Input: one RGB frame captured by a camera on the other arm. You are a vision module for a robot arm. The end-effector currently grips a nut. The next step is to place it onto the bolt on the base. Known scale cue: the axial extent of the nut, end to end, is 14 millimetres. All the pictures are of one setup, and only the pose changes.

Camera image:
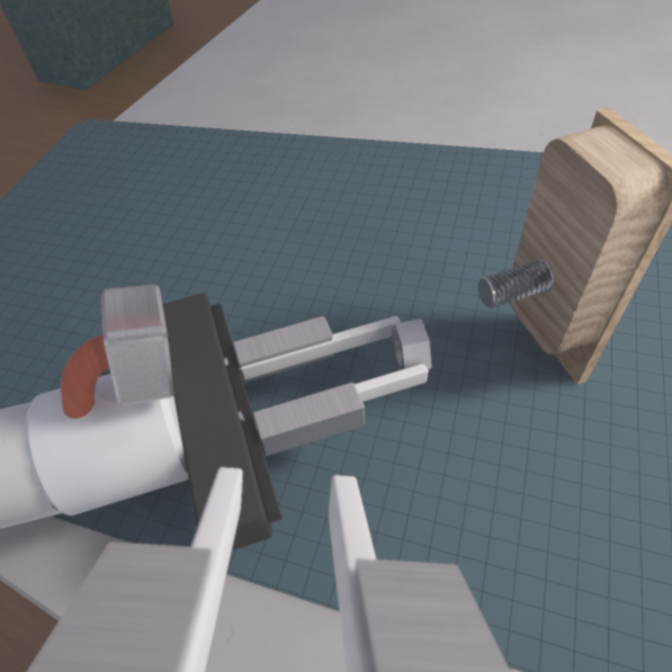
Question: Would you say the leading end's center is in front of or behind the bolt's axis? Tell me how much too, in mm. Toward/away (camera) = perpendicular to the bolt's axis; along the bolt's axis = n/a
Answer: behind, 23.2 mm
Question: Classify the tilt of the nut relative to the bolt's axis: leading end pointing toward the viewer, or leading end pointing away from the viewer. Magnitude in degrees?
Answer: toward, 5°

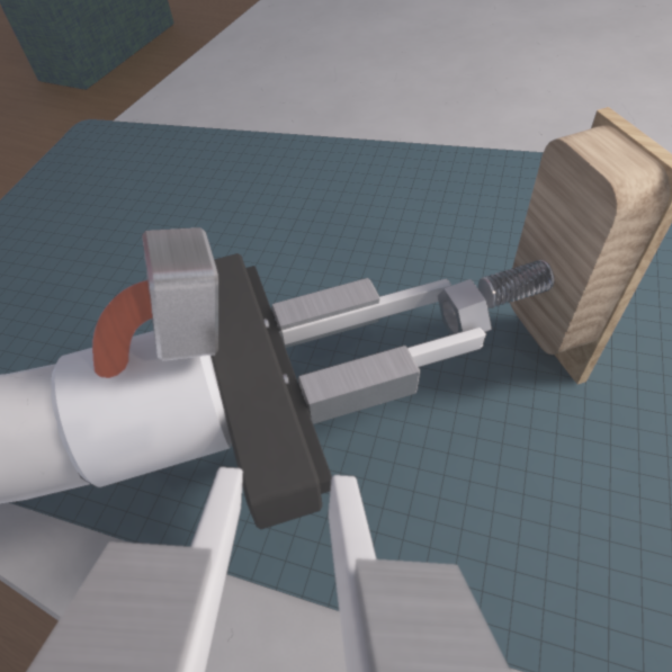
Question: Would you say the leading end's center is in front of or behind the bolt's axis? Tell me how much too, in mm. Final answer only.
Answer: behind, 2.3 mm
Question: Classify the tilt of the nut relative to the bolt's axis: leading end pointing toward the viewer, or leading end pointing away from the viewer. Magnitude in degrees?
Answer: toward, 4°

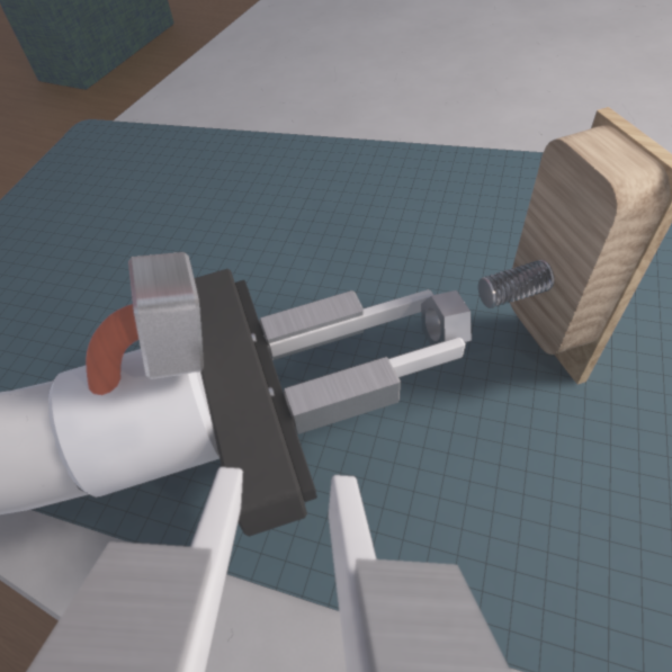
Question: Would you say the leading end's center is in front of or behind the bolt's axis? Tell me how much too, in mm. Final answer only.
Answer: behind, 11.7 mm
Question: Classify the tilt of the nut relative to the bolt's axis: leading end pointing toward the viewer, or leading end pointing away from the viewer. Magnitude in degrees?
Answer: away, 5°

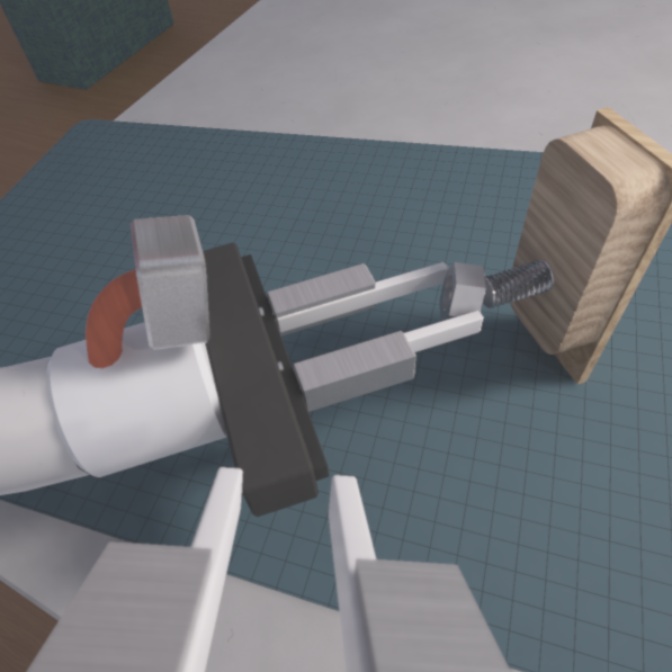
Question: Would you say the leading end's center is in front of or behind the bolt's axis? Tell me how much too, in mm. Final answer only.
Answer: in front, 1.6 mm
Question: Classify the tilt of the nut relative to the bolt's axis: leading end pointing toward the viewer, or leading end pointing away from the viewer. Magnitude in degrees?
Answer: toward, 6°
